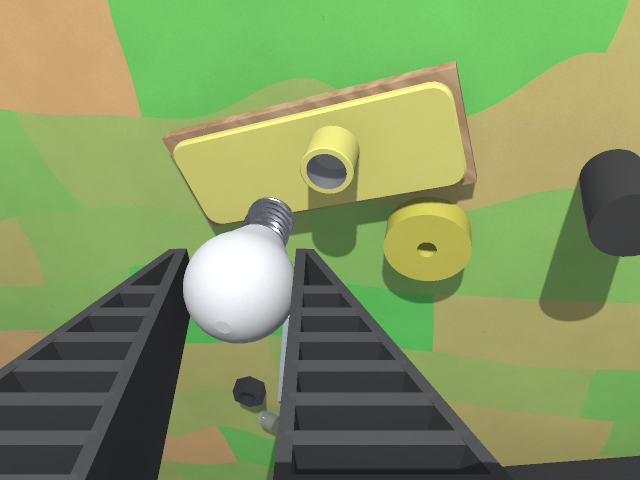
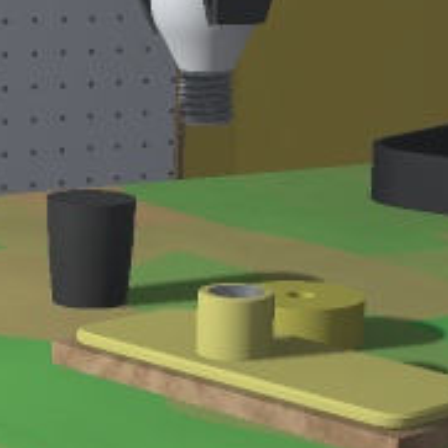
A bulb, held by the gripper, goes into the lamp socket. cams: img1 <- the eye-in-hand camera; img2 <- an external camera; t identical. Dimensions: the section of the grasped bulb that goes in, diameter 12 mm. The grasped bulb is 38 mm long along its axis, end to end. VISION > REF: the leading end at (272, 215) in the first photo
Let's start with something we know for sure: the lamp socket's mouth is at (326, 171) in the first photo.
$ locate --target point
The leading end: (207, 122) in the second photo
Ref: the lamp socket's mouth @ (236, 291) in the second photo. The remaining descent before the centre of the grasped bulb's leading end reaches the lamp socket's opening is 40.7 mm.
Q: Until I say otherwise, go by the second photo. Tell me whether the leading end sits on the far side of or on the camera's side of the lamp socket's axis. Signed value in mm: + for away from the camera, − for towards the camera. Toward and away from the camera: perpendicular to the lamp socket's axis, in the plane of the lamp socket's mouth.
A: -11.2
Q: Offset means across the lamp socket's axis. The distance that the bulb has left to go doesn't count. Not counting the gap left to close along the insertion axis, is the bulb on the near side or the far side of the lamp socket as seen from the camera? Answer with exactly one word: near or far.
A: near
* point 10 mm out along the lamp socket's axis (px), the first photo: (320, 189)
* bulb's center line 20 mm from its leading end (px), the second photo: (206, 31)
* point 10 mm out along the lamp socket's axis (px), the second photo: (237, 248)
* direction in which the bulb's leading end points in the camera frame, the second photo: [-0.01, 0.97, 0.24]
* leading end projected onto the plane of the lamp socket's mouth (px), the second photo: (201, 301)
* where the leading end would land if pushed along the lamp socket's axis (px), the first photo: (306, 136)
